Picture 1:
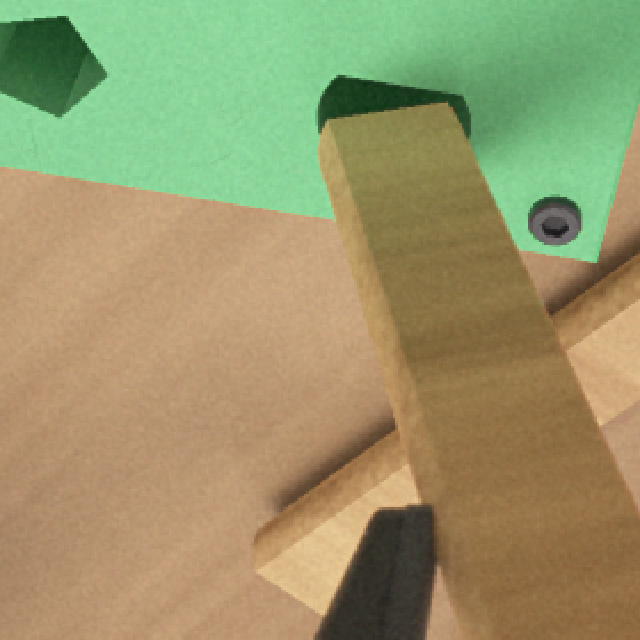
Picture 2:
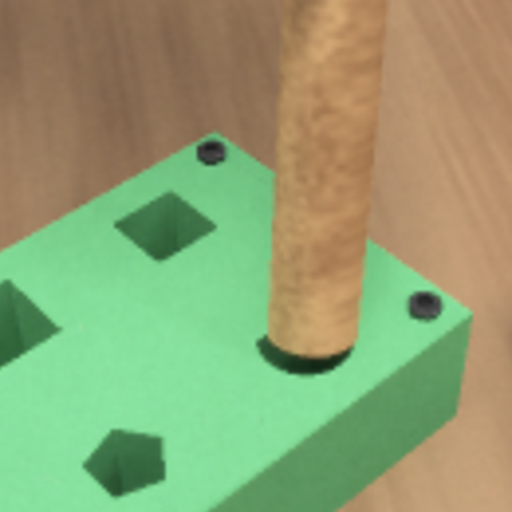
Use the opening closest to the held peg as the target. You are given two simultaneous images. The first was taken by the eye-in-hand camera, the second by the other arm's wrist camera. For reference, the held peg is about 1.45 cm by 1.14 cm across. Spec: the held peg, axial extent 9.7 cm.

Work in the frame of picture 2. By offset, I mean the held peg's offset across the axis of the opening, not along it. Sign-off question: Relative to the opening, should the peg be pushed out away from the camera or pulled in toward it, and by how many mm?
Out away from the camera, 0.9 mm
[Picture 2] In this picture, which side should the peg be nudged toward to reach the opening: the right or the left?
It should be nudged toward the left.
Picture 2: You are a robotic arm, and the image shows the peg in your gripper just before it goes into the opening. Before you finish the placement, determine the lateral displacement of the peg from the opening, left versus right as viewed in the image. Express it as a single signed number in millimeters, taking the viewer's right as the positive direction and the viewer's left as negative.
+0.9 mm
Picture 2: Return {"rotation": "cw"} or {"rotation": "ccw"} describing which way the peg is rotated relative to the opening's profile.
{"rotation": "ccw"}
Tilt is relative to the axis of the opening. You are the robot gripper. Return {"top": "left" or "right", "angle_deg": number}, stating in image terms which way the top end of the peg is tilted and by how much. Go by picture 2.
{"top": "right", "angle_deg": 2}
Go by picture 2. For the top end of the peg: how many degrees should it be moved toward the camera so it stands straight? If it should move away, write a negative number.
+17°
